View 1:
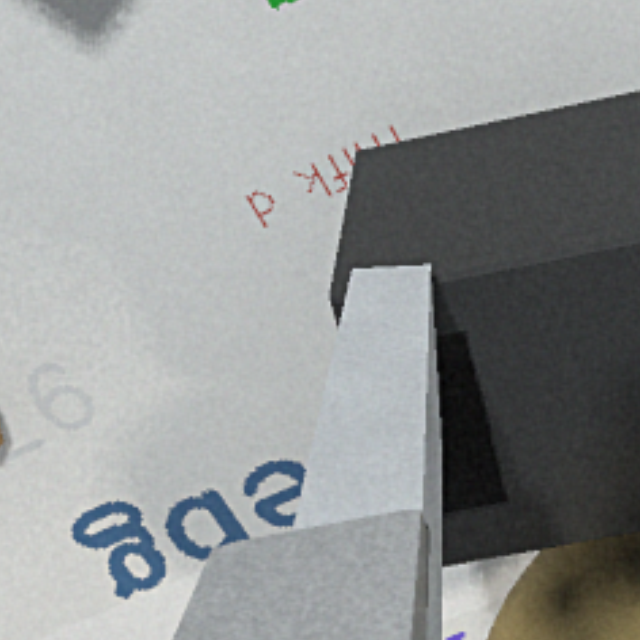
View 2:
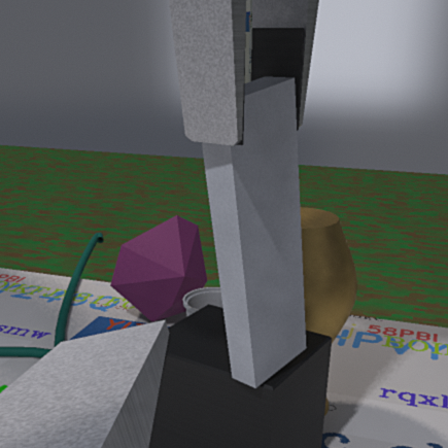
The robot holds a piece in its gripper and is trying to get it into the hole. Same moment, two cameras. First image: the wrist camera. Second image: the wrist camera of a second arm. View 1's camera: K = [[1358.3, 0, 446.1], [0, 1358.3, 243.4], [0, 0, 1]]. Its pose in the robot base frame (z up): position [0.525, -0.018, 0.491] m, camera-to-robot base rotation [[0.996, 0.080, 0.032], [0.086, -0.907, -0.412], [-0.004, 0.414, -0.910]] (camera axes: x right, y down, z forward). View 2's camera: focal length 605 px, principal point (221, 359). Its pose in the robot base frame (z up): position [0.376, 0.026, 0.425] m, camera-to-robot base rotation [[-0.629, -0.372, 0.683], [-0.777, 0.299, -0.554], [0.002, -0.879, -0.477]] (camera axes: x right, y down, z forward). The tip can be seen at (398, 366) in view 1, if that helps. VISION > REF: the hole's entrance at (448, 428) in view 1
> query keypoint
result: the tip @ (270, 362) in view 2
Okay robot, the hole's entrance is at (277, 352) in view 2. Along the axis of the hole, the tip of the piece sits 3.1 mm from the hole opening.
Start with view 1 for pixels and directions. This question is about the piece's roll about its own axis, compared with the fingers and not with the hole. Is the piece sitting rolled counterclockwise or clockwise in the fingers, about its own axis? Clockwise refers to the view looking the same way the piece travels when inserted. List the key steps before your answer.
Across its tip, its midline runs from (359, 368) to (436, 364)
Square in the fingers, that would run from (360, 374) to (435, 358)
So it's rolled about 10° clockwise
=> clockwise
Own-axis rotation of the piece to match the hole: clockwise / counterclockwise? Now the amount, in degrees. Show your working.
Across its tip, its midline runs from (359, 368) to (436, 364)
Matched to the hole, that would run from (360, 374) to (435, 358)
So it's rolled about 10° clockwise
=> 10° counterclockwise
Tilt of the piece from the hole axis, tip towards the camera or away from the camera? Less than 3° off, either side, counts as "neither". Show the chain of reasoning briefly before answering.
If it were straight, the piece would be seen about 30° from end-on
It's seen about 21° from end-on
Its tail end leans 30 - 21 = 9° towards the camera, so its tip points away from the camera
=> away
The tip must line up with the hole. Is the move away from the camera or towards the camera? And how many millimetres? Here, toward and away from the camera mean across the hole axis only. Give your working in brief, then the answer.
View 1: tip at (398, 366), hole at (448, 428)
View 2: tip at (270, 362), hole at (277, 352)
Let g be the gap along the axis, d the offset away from view 1's camera, and s the offset to the right in view 1
s ≈ -8.2 mm
In view 1 it looks -9.3 mm out along the axis: 0.53 g + 0.85 d + 0.03 s = -9.3
In view 2 it looks -4.2 mm out along the axis: 0.89 g + 0.34 d + 0.31 s = -4.2
Solving: g = 2.9 mm, d = -12.5 mm
=> 12.5 mm away
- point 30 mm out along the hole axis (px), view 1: (447, 544)
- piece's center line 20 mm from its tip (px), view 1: (393, 417)
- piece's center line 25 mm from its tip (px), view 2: (265, 307)
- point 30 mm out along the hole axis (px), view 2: (280, 284)
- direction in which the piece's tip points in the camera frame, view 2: [0.11, 0.82, 0.56]
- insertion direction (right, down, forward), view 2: [0.00, 0.88, 0.48]
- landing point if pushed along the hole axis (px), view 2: (269, 369)
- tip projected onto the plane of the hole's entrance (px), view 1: (399, 356)
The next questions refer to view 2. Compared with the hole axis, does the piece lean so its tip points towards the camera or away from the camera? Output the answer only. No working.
away
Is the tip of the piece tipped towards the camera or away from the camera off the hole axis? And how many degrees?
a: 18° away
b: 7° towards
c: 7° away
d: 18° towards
c
